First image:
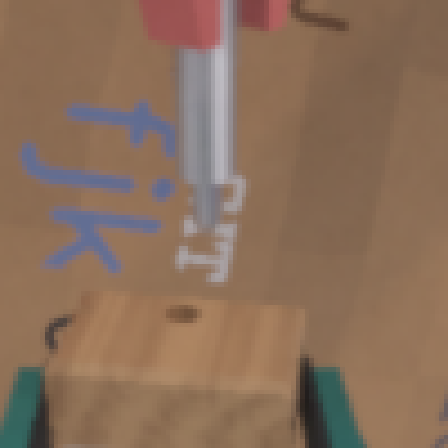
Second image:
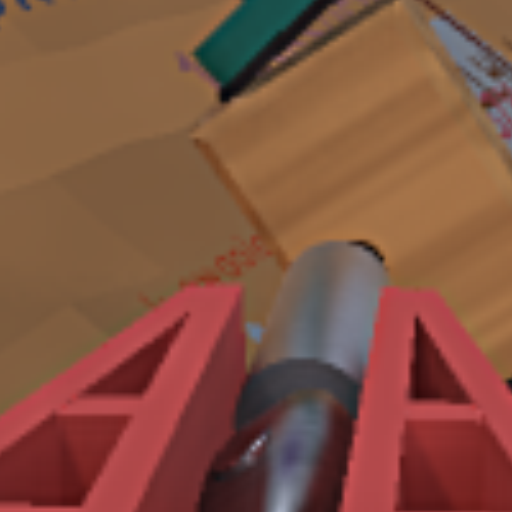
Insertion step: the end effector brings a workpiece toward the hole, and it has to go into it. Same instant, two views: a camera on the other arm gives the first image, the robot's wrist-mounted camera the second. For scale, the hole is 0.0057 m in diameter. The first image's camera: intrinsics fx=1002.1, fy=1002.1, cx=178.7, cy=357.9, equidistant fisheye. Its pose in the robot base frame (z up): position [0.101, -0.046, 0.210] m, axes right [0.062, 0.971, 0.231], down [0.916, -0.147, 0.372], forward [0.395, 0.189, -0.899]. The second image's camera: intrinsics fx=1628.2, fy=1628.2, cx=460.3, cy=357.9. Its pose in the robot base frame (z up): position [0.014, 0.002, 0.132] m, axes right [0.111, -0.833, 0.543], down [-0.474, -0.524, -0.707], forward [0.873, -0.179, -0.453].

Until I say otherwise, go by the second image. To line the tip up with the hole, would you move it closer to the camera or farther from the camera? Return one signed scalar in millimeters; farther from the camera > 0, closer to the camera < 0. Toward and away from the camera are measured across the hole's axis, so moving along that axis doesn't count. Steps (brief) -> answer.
The second image: tip at [345, 261], hole at [356, 268]
The first image: tip at [206, 231], hole at [182, 314]
Let g be the gap along the axis, d the offset away from the second image's camera, and s the offset to the right in the second image
s ≈ -1.2 mm
In the second image it looks -0.3 mm out along the axis: 0.28 g + 0.96 d + 0.01 s = -0.3
In the first image it looks 12.5 mm out along the axis: 0.85 g + 0.44 d - 0.28 s = 12.5
Solving: g = 17.0 mm, d = -5.3 mm
Answer: +5.3
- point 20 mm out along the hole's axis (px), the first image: [180, 203]
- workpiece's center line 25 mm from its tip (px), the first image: [205, 75]
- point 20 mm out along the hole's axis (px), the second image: [342, 330]
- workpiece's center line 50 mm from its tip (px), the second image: [286, 489]
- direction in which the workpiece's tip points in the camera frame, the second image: [0.00, -0.33, 0.94]
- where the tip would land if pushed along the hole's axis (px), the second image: [358, 214]
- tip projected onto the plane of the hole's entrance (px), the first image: [206, 326]
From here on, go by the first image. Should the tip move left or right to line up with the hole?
left
